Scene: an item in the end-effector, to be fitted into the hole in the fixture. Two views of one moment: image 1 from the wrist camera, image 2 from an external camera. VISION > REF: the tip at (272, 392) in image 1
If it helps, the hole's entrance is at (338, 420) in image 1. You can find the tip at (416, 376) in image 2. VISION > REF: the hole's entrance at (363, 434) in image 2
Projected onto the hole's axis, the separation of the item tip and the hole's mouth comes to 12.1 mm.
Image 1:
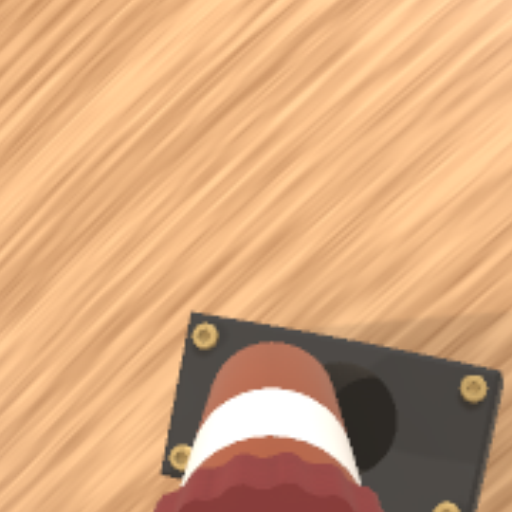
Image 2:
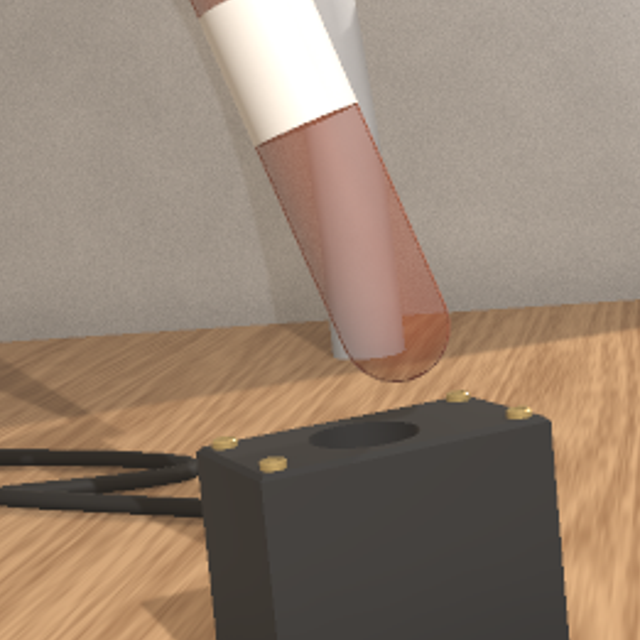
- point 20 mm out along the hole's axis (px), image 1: (323, 418)
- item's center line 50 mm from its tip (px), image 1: (272, 445)
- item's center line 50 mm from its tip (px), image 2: (333, 186)
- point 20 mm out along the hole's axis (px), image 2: (355, 352)
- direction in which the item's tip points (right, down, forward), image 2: [0.40, 0.91, 0.05]
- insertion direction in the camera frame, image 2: [0.09, 0.99, 0.10]
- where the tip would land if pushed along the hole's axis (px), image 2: (421, 425)
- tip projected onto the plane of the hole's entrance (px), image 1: (284, 394)

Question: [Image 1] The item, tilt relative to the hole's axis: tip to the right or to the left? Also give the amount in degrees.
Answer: left, 12°

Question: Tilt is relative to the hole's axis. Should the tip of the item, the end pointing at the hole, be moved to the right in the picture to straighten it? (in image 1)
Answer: Yes

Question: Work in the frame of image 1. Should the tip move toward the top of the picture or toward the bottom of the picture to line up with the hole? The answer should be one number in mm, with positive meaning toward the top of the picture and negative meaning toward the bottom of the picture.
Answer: -6.0

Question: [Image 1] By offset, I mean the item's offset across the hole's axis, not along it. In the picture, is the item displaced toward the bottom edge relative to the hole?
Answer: No

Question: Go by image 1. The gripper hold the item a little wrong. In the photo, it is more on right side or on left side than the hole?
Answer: Left side

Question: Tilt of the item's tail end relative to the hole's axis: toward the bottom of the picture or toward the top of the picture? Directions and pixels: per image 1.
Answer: down

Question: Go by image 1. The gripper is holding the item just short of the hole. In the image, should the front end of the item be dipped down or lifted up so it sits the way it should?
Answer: down
